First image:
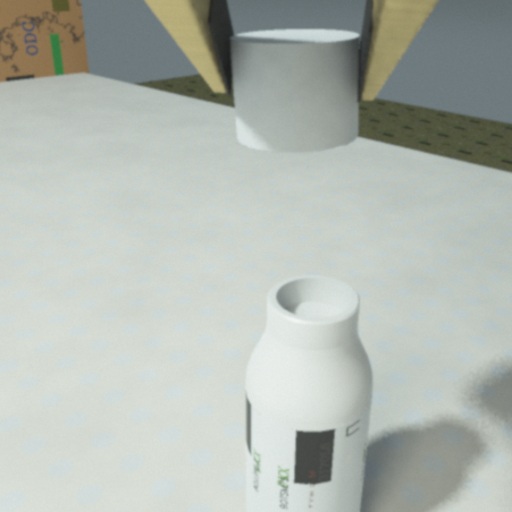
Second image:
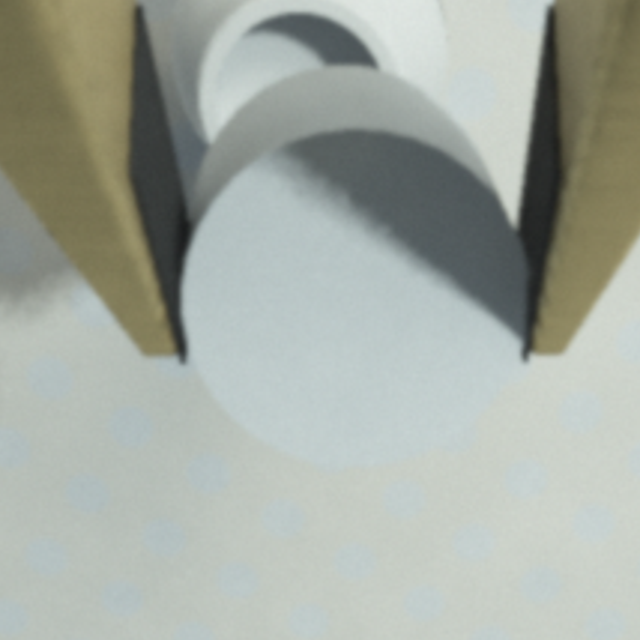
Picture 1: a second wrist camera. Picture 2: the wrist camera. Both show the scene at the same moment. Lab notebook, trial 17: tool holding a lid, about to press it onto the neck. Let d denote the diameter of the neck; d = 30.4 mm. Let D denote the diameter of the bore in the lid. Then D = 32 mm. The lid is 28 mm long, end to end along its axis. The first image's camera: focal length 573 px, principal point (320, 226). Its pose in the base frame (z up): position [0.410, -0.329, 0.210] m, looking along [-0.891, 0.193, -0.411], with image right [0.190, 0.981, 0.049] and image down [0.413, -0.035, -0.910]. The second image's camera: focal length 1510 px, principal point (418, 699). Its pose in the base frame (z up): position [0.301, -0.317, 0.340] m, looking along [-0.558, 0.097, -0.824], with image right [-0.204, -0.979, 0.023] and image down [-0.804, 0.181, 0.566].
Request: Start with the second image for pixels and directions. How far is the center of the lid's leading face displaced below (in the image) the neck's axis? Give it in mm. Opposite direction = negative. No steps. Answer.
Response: 0.9

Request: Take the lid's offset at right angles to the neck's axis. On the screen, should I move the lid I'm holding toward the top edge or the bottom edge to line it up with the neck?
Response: top

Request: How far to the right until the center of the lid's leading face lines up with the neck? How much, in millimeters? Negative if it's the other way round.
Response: -7.1

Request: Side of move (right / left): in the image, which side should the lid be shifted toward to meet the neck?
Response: Left

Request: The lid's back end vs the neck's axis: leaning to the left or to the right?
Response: right

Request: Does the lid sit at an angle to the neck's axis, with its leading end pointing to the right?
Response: no

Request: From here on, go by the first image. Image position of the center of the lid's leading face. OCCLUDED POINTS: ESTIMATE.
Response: (297, 135)

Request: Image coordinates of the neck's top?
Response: (313, 296)

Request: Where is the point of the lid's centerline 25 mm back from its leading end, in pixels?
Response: (295, 46)

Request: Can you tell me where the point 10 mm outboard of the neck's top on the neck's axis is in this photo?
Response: (315, 269)

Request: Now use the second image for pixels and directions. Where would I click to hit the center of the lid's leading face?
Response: (344, 225)

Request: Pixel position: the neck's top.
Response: (301, 104)

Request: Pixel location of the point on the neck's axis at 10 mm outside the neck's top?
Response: (299, 122)

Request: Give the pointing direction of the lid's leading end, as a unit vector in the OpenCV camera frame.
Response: [-0.09, -0.56, 0.82]

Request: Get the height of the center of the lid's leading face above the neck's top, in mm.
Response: 53.6 mm

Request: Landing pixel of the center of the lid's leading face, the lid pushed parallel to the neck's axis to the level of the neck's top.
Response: (351, 111)

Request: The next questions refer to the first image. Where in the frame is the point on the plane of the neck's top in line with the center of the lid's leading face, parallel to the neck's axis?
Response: (292, 294)

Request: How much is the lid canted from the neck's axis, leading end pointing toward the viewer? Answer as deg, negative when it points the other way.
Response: 0
